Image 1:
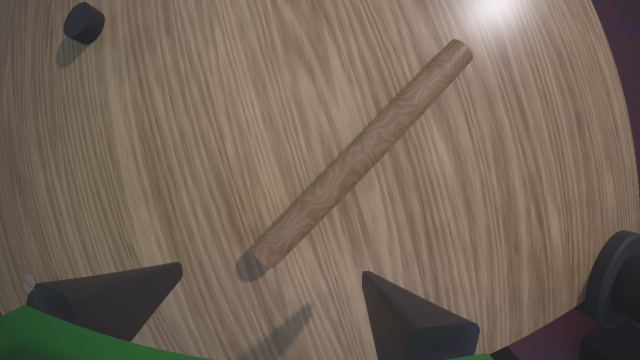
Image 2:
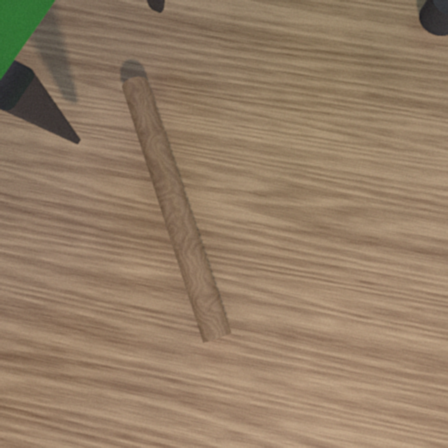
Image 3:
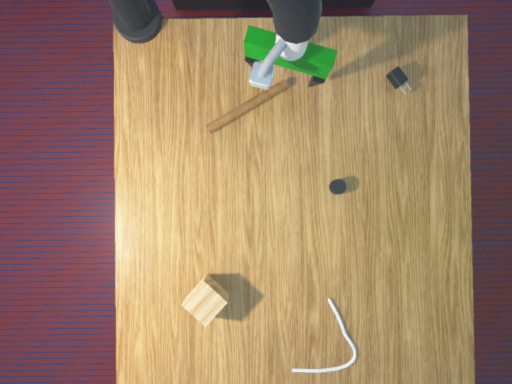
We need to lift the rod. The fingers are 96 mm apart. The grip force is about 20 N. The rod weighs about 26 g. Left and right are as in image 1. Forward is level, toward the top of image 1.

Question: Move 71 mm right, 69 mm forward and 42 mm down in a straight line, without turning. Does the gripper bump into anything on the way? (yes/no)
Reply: yes
